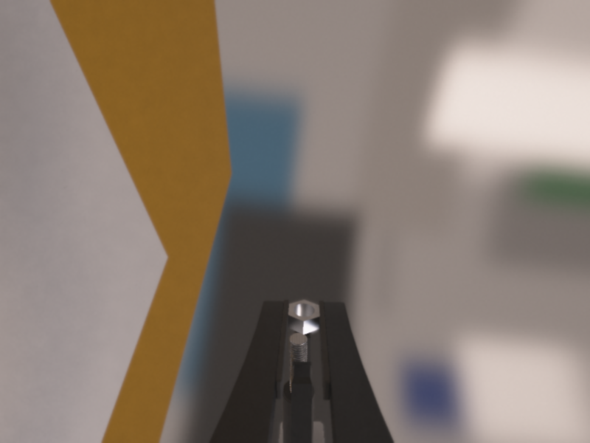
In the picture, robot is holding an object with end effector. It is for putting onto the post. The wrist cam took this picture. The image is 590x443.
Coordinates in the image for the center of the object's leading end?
(303,323)

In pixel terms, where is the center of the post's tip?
(298,338)

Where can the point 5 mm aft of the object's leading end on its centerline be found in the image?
(304,310)

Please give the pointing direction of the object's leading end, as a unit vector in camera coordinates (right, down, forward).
[-0.04, 0.93, 0.38]

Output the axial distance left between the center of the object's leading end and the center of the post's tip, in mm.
7 mm

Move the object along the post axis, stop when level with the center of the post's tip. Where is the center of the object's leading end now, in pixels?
(303,341)

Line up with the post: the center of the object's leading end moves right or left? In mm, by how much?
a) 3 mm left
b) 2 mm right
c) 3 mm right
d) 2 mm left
d

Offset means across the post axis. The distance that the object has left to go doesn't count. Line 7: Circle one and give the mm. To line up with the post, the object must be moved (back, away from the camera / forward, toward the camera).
Back, away from the camera, 1 mm

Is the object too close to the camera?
Yes.
